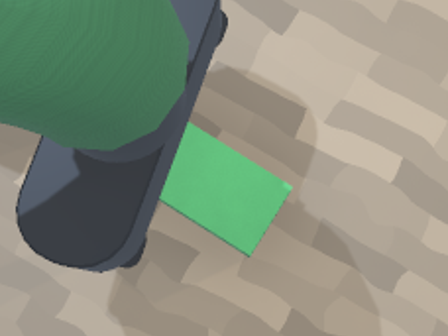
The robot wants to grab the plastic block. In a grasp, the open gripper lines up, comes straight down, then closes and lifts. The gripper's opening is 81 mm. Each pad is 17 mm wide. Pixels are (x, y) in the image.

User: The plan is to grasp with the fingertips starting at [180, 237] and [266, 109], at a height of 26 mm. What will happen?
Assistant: It's held firmly, and lifts cleanly.
